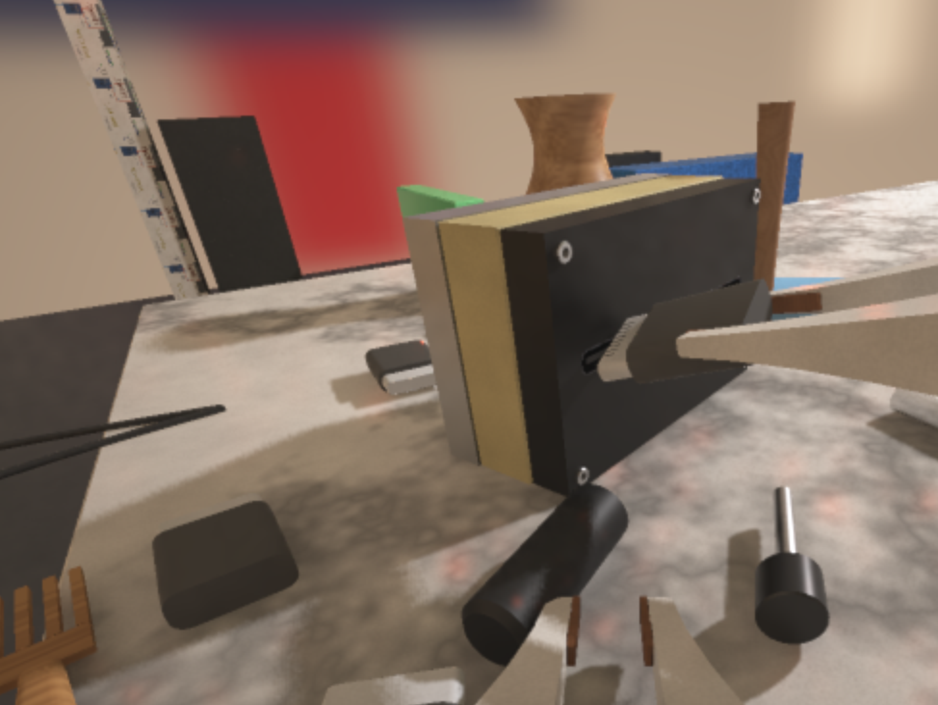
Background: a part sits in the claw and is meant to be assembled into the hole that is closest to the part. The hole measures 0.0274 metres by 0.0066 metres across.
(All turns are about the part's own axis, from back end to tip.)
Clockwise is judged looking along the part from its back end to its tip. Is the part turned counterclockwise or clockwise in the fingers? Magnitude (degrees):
18 degrees counterclockwise

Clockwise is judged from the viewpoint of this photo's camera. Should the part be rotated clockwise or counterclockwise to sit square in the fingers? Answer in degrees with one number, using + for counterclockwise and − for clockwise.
-18
